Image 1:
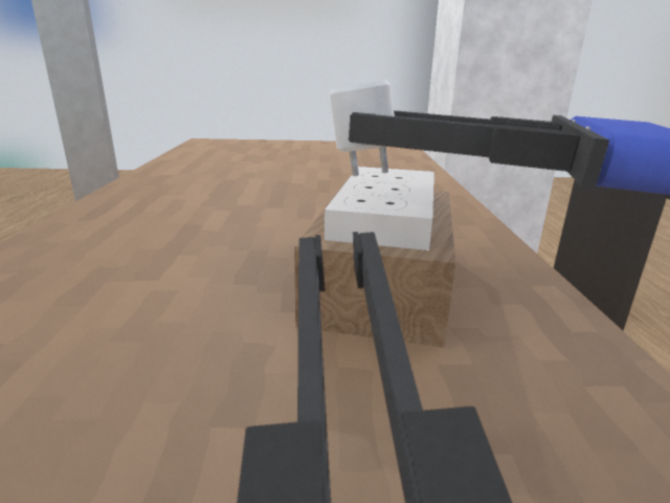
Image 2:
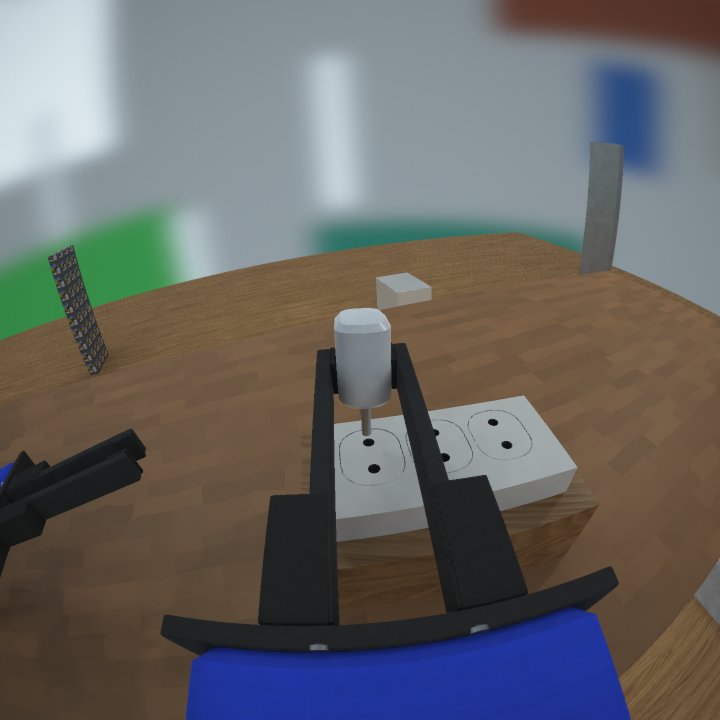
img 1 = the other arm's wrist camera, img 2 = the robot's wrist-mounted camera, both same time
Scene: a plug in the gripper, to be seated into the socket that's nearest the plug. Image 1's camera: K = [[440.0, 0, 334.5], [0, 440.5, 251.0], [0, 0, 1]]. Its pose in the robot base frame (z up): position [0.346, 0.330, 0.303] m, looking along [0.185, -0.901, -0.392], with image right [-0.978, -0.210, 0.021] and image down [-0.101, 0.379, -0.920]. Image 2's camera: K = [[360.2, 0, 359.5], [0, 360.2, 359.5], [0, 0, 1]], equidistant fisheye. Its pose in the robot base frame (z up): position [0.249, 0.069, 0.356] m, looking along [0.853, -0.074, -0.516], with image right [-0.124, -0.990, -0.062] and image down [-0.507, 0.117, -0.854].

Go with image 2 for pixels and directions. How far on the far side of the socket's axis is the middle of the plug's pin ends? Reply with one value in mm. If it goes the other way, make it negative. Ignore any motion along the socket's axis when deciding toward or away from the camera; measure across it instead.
3.9
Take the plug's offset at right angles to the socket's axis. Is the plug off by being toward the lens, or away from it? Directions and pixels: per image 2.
Away from the lens, 3.9 mm.
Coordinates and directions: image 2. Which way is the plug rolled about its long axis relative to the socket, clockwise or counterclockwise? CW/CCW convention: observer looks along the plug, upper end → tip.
Clockwise
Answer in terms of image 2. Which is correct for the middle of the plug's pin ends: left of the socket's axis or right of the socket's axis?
Left
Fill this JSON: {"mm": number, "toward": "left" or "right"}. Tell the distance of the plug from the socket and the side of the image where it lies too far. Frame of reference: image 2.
{"mm": 1.9, "toward": "left"}
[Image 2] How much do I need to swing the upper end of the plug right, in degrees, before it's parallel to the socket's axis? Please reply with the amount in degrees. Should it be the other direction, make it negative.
-1
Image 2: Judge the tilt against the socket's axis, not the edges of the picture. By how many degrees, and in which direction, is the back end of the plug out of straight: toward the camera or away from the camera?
11°, away from the camera
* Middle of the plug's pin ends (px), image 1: (370, 174)
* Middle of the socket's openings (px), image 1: (375, 202)
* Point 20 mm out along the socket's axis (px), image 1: (377, 171)
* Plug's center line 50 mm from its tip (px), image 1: (359, 90)
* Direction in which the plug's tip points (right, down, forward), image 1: [0.15, 0.94, 0.31]
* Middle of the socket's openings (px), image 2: (371, 455)
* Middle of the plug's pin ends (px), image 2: (365, 424)
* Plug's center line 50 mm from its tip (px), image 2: (361, 323)
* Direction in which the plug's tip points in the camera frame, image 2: [0.04, 0.94, 0.35]
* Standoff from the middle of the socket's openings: 18.1 mm
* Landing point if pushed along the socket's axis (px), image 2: (367, 450)
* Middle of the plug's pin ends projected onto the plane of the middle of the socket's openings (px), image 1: (369, 202)
